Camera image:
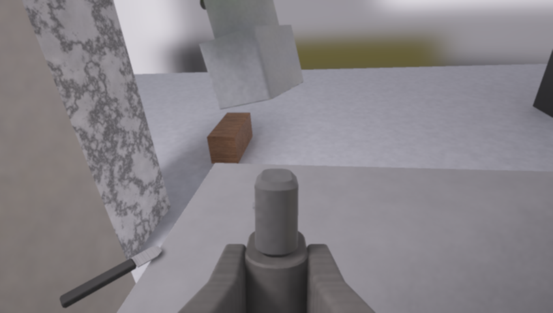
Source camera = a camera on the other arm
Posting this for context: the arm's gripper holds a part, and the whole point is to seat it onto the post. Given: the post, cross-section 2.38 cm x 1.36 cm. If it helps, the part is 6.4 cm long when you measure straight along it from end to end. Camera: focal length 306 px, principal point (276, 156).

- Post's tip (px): (276, 174)
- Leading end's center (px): (264, 94)
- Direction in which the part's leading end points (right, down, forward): [0.25, 0.92, 0.30]
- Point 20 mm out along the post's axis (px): (276, 112)
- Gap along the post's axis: 26 mm
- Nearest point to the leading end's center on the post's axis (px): (276, 94)
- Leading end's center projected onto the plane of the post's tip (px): (265, 173)

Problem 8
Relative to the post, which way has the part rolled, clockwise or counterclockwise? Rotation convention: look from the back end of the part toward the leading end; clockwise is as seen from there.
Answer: Clockwise

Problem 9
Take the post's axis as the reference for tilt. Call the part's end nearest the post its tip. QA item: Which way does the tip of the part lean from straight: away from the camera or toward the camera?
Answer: The tip leans 8° away from the camera.

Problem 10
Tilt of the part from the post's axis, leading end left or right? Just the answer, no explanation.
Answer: Right

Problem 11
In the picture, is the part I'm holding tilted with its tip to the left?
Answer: No

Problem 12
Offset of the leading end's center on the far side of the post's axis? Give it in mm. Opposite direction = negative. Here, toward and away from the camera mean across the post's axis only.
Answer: 2

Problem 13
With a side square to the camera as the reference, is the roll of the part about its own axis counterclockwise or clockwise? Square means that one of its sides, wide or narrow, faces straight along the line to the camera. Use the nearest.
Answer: Clockwise
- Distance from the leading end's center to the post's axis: 4 mm
